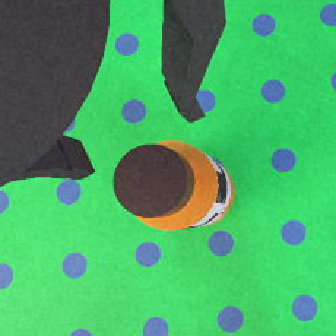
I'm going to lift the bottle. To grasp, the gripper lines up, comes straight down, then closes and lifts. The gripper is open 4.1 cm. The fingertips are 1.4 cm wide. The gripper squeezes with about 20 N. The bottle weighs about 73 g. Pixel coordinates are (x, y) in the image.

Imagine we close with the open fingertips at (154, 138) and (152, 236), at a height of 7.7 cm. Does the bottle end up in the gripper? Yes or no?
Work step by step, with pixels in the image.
Way in: clear.
The fingers overlap it by 2.2 cm from their tips.
Width at the pads: 3.1 cm
Once gripped, the pads press on it about 25° from head-on.
Weight: about 73 g
Center of mass: (182, 187), 0.5 cm horizontally from the middle of where it's gripped
The pads can hold that.
Answer: Yes
